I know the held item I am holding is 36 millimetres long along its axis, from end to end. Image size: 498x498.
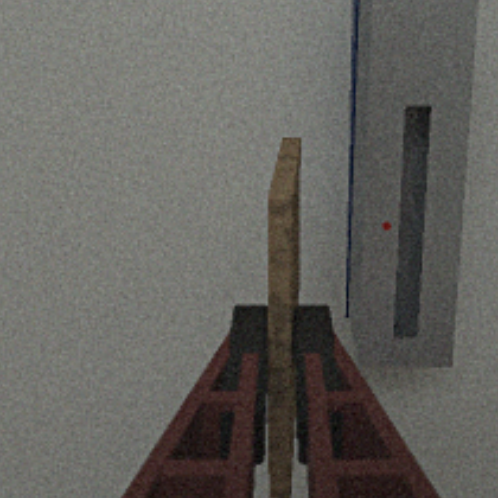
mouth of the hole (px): [411, 226]
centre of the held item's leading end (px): [290, 259]
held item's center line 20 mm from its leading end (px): [285, 306]
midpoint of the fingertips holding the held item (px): [281, 325]
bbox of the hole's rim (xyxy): [393, 105, 431, 338]
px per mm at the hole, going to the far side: 4.2
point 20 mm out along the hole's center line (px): [431, 261]
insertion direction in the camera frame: [0.00, -0.20, 0.98]
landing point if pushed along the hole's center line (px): [290, 240]
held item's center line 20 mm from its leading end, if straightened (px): [292, 304]
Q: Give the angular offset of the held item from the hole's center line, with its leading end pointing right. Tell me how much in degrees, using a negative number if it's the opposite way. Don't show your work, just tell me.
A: 4
